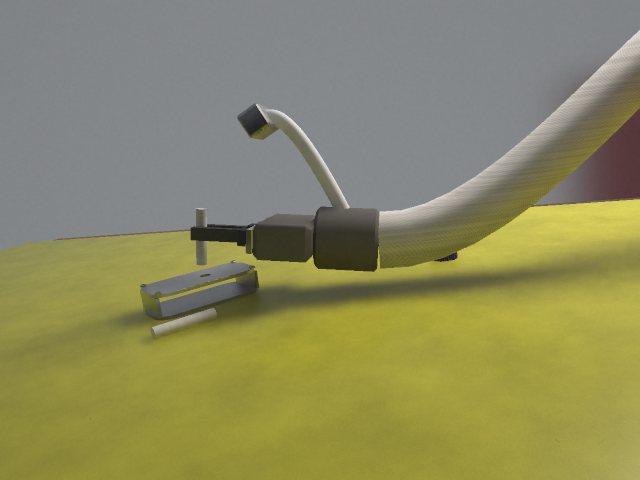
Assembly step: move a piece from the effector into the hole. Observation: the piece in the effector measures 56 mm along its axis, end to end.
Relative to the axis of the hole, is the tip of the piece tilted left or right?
Left
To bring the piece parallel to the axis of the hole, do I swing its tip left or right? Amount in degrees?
Right, 9.0°
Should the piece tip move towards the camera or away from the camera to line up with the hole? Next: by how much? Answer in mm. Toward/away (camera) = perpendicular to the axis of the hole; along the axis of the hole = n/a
Unclear from this view: somewhere between 16.0 mm towards and 3.0 mm away. A closer look or another angle would help.
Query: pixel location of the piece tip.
(201,264)
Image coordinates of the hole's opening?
(205,275)
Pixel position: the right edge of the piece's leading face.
(207,264)
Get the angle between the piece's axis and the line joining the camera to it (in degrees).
78.3°
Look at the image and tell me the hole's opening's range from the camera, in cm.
54.4 cm
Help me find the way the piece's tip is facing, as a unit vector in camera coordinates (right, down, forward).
[-0.03, 0.99, 0.17]
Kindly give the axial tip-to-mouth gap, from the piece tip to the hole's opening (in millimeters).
11.2 mm
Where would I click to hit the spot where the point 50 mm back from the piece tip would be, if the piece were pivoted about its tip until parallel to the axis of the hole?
(193,215)
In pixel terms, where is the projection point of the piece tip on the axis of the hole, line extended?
(203,264)
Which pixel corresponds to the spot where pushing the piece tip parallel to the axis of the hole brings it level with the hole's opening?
(203,275)
